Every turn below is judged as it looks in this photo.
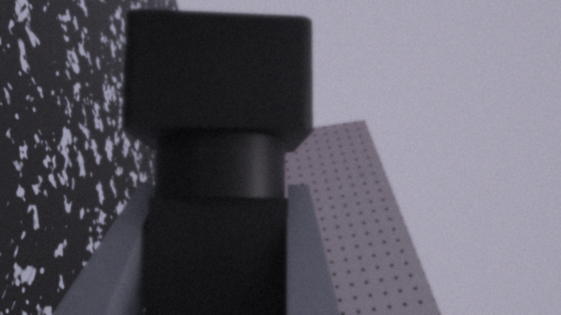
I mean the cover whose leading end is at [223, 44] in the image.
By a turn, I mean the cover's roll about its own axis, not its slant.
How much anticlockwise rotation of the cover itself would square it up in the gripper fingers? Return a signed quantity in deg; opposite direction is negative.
6.1
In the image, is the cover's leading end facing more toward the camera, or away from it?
away
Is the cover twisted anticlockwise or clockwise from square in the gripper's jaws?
clockwise
